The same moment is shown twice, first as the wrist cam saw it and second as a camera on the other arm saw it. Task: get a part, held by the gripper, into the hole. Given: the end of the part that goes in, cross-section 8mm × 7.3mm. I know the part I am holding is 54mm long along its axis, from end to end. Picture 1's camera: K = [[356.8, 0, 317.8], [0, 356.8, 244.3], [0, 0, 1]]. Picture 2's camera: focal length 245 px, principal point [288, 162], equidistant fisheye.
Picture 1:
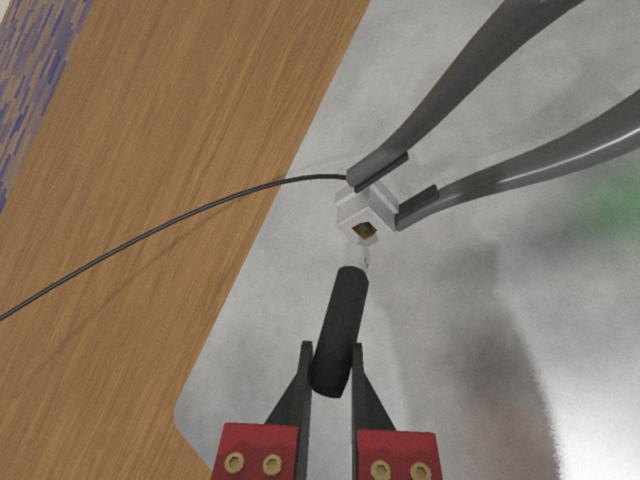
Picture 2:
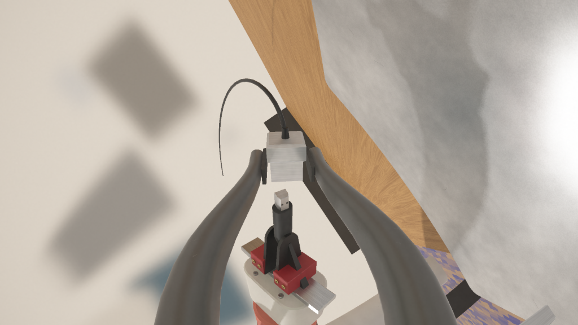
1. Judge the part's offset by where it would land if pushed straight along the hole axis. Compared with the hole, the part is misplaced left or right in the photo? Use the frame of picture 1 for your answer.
Left
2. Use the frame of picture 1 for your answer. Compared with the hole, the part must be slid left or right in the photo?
Right
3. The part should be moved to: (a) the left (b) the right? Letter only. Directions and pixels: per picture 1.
b
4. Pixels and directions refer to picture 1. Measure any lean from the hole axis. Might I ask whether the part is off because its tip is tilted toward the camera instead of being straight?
Yes
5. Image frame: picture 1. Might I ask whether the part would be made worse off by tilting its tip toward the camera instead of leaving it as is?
Yes
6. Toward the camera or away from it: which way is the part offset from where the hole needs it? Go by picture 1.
Toward
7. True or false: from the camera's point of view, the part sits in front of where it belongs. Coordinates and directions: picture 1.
True
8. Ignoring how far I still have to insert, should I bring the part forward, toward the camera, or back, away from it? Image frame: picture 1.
I should bring it back.
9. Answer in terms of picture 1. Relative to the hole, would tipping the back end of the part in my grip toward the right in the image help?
Yes
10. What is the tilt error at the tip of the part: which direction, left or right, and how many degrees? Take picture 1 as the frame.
Right, 8°
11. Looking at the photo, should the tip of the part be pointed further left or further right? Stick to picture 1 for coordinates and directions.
It should be pointed further left.
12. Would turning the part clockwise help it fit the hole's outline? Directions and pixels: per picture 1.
No.
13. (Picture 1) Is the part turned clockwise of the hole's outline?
Yes.
